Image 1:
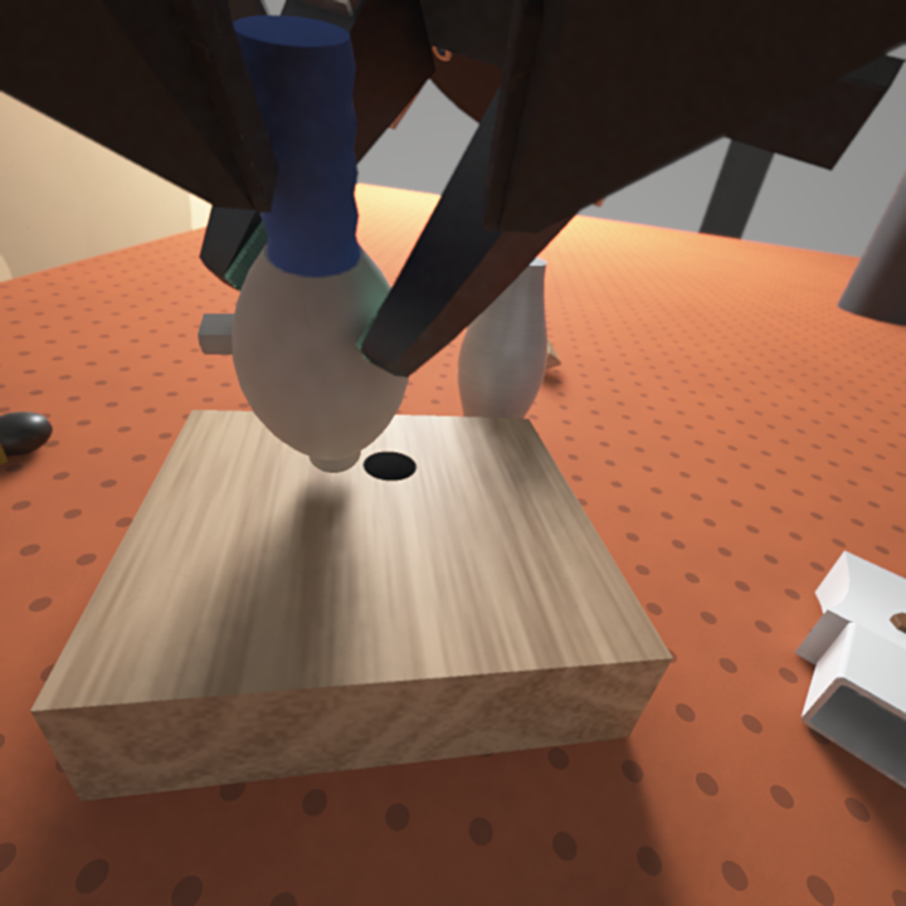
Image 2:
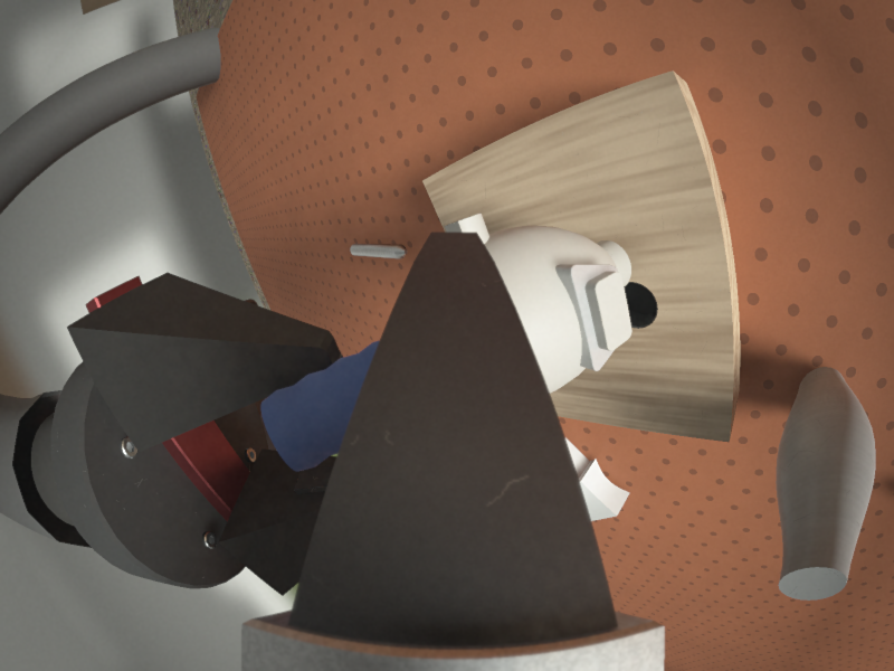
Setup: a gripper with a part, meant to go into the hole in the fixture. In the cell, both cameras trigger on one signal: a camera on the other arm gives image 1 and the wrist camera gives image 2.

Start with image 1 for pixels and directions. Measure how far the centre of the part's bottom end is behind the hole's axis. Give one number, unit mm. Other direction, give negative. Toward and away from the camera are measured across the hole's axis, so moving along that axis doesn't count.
-1.9

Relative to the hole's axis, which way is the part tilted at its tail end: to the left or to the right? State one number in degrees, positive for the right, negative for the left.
-2

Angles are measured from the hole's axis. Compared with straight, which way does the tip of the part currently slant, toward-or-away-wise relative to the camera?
Away from the camera
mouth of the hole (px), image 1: [390, 465]
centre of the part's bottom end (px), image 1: [335, 453]
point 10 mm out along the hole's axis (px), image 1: [392, 432]
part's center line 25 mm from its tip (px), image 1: [327, 379]
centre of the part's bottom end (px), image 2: [612, 263]
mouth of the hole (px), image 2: [633, 305]
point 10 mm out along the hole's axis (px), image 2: [622, 323]
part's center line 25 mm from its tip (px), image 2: [541, 301]
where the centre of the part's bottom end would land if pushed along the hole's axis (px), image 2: [617, 258]
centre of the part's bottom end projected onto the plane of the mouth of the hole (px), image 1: [335, 468]

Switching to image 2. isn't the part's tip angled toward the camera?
yes

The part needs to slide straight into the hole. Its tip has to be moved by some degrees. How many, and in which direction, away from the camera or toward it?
11 degrees, away from the camera.

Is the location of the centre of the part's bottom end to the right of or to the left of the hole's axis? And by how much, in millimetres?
left, 11.2 mm

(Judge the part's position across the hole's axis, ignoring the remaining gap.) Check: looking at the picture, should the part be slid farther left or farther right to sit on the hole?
Farther right

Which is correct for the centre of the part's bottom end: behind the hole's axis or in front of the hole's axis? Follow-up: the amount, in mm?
in front, 8.5 mm

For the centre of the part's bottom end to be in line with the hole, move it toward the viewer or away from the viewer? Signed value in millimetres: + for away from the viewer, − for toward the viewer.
8.5
